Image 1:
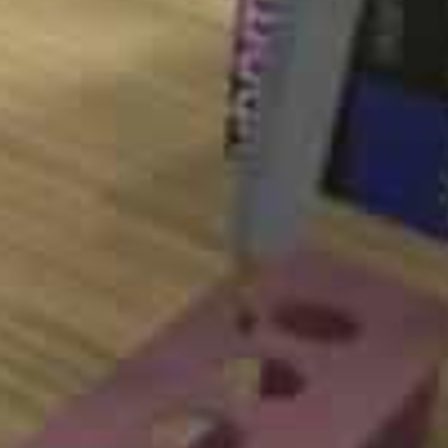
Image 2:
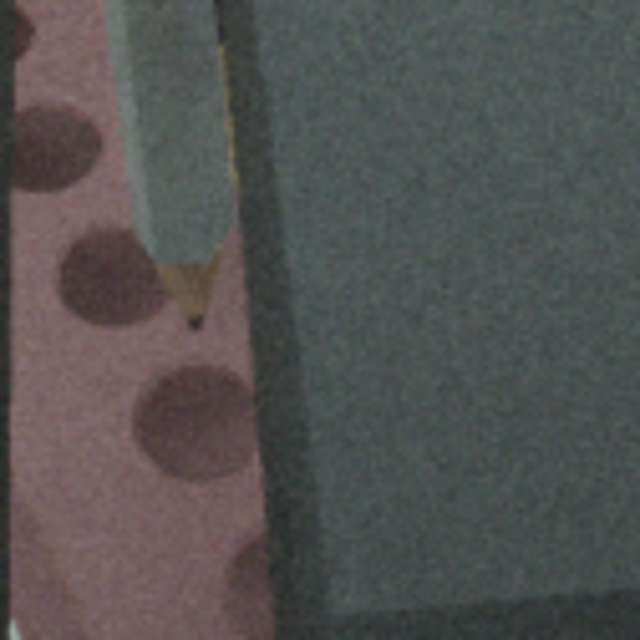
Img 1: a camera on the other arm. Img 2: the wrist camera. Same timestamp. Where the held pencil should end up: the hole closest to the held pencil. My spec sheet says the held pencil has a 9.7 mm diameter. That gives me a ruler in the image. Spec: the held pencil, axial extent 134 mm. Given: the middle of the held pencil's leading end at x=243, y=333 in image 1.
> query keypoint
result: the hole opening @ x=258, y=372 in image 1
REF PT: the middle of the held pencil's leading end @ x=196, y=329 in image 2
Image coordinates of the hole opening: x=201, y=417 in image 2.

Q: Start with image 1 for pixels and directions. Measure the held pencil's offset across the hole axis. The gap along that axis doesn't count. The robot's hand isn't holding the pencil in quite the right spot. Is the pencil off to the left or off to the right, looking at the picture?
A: It's off to the left.
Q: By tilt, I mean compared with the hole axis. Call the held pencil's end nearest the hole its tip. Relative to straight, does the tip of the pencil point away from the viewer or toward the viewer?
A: away
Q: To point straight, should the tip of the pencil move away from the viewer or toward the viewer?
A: toward
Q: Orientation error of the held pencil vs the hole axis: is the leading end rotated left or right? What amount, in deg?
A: left, 3°
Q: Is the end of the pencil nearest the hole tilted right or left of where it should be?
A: left
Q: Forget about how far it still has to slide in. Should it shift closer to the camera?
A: No
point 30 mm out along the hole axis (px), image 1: x=295, y=165
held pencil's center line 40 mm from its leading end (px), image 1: x=307, y=54
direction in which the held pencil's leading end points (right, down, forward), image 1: [-0.18, 0.84, 0.52]
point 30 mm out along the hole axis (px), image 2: x=196, y=190
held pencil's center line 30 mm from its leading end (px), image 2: x=170, y=99
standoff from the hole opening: 7 mm
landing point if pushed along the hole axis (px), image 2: x=197, y=378
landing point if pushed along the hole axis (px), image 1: x=235, y=379
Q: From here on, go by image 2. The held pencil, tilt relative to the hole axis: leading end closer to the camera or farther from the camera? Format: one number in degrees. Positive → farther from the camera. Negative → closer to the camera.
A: 0
